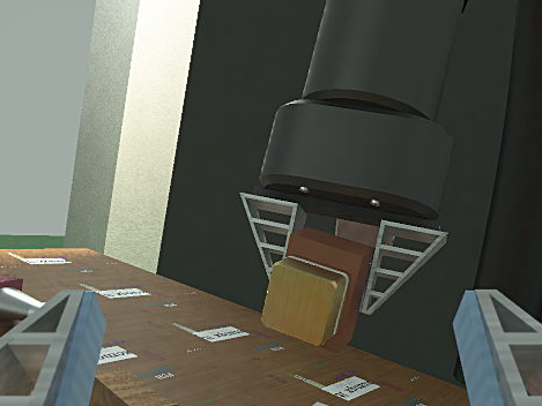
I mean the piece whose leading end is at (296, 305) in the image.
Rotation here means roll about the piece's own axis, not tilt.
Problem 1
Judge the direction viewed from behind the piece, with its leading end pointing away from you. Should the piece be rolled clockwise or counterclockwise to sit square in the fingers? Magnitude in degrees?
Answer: 4.1° clockwise

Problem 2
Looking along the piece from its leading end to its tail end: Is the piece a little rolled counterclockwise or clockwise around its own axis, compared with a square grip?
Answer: clockwise

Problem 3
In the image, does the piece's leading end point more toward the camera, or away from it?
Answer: toward
